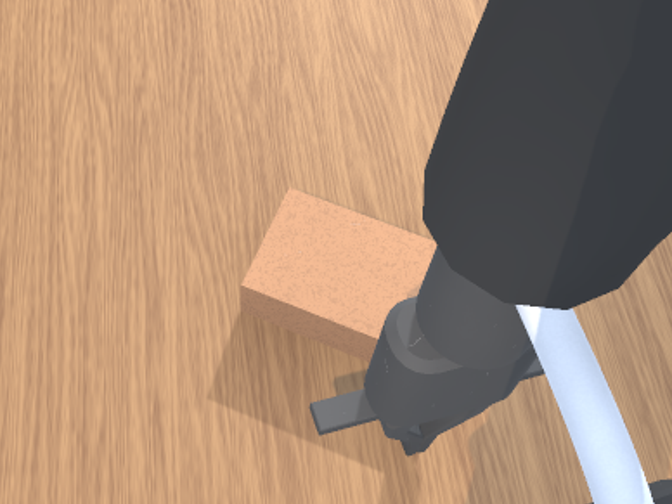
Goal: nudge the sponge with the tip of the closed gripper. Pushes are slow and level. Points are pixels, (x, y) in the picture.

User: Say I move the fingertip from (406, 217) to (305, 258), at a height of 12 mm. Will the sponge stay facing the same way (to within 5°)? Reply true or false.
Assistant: false
